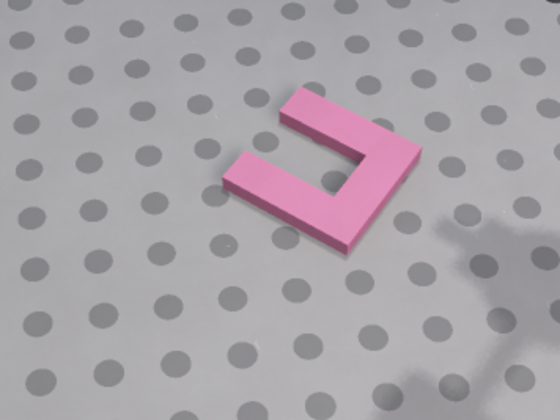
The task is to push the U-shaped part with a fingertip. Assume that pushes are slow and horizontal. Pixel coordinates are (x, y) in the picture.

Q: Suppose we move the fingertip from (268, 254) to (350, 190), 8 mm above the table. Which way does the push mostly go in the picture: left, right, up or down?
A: right

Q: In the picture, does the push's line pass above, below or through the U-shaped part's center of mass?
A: Below it

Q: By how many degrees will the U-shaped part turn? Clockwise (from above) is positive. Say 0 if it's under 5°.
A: -13
